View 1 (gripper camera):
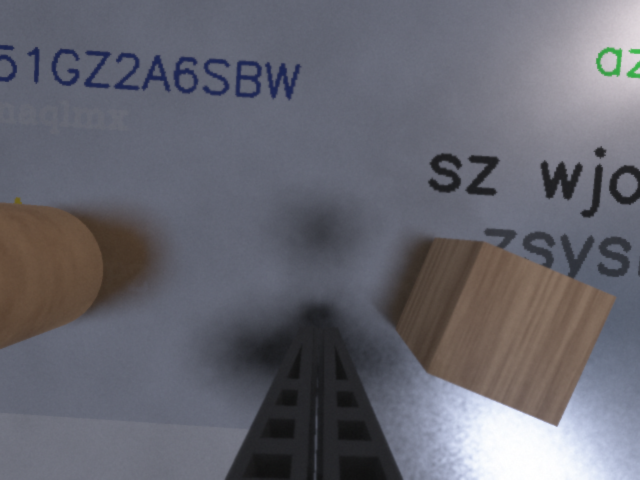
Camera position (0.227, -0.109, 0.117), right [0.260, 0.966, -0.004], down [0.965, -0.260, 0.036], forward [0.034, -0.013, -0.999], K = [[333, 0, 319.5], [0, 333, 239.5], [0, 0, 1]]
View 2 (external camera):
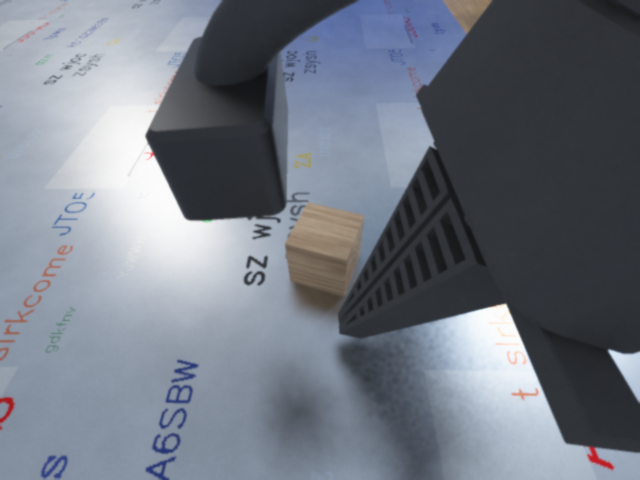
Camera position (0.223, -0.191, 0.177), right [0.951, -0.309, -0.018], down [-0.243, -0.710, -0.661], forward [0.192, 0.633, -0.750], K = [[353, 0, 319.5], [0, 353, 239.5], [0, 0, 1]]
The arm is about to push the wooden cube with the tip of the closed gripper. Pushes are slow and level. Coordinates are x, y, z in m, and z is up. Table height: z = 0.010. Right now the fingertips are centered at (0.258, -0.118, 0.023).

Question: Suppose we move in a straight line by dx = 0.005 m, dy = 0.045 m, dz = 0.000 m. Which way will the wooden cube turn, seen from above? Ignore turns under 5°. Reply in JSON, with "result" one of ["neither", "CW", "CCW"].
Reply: {"result": "CCW"}

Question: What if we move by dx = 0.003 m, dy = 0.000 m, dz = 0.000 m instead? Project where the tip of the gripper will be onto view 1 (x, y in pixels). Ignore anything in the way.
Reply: (320, 350)
